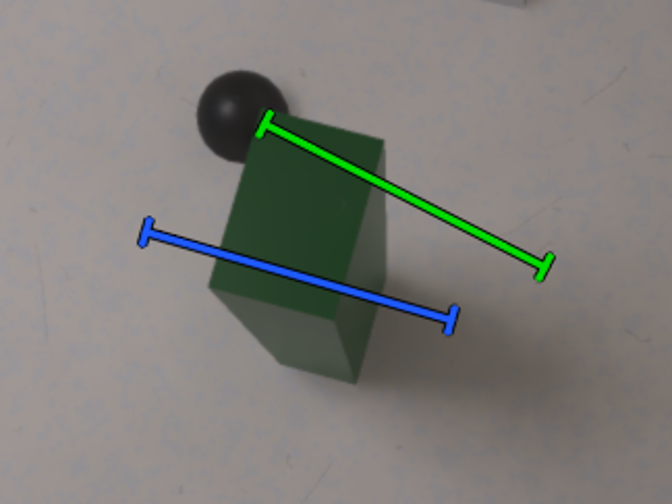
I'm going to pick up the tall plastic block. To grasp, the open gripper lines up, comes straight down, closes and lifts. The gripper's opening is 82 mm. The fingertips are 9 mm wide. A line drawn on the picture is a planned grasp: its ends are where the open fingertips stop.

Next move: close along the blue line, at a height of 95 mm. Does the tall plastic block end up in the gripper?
Yes
